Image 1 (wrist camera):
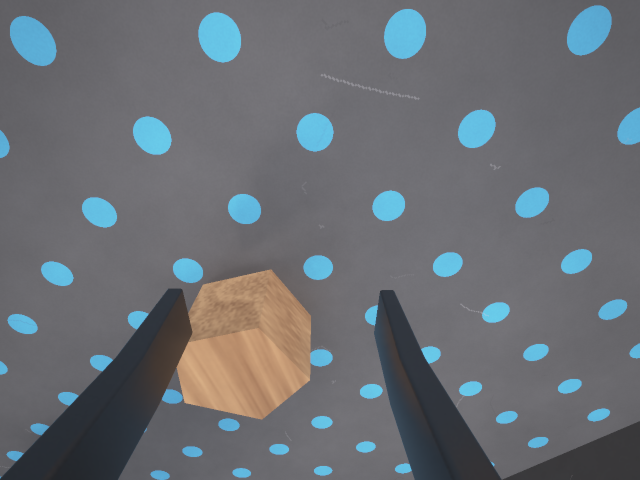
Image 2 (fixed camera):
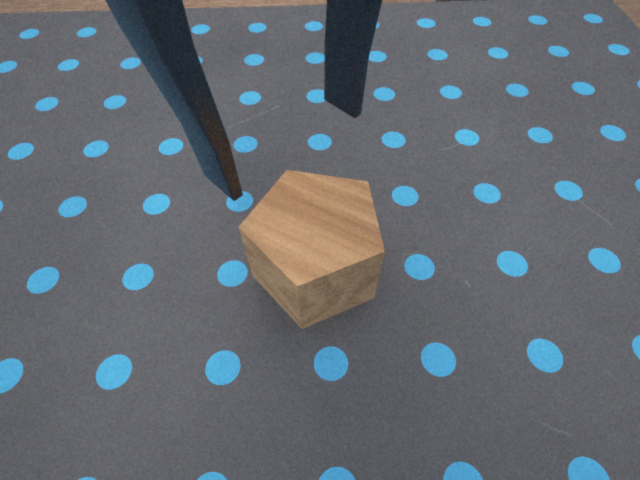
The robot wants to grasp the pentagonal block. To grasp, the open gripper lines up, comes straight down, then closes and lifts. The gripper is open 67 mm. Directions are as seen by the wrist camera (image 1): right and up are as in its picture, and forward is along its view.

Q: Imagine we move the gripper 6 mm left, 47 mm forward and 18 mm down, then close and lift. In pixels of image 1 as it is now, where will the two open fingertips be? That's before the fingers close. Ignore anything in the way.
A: (216, 327) and (349, 327)

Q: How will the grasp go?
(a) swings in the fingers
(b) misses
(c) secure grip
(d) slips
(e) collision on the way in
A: e

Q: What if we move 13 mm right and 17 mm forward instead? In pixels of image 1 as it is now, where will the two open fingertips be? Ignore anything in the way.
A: (238, 302) and (402, 303)

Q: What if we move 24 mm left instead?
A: (118, 312) and (308, 313)

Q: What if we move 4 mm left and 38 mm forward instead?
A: (213, 293) and (354, 295)

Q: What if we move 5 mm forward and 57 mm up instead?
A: (193, 155) and (374, 158)

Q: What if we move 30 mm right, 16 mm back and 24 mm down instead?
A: (264, 402) and (482, 401)

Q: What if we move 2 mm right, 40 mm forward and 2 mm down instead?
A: (227, 297) and (366, 298)
